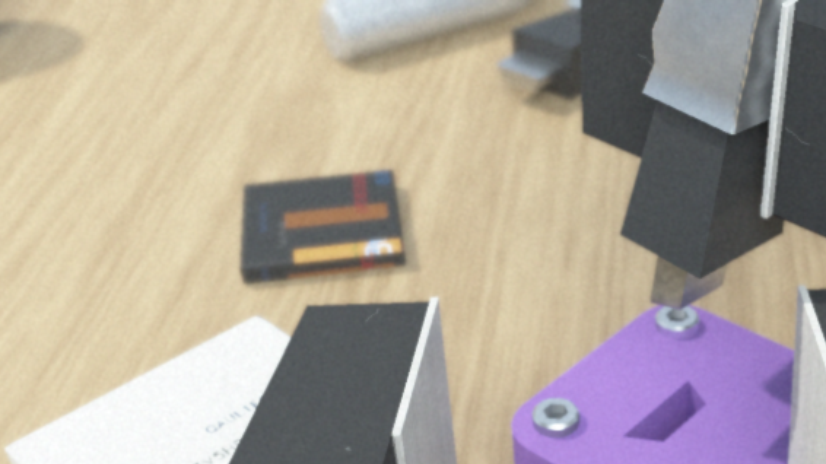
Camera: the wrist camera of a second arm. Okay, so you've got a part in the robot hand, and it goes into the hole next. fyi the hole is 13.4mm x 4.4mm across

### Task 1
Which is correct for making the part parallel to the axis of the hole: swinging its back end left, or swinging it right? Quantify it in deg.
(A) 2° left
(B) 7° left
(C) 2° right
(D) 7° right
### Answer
B

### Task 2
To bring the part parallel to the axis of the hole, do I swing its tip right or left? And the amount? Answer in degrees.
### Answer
Right, 7°

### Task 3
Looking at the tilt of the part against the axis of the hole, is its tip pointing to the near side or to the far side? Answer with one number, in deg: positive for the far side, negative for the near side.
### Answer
-3

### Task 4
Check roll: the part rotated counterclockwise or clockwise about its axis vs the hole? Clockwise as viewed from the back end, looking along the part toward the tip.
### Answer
Clockwise

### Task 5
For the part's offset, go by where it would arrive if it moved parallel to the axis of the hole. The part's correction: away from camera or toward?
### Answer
Toward the camera.

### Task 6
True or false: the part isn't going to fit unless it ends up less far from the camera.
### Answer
True

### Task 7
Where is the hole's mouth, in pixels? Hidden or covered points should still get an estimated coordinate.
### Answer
(670, 415)

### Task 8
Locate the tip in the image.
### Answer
(691, 292)

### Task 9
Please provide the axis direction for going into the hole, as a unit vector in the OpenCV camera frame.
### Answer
[0.01, 0.75, 0.66]

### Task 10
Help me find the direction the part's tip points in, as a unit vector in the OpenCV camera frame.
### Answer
[-0.11, 0.77, 0.62]

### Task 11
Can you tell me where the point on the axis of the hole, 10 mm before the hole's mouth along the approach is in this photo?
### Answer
(673, 350)

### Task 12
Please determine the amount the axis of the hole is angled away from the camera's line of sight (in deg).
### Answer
49°

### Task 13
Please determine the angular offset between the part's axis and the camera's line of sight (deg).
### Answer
58°

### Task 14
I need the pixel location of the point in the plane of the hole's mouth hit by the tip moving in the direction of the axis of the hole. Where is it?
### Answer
(684, 406)

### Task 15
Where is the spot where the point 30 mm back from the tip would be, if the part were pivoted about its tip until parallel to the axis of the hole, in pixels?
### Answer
(706, 36)
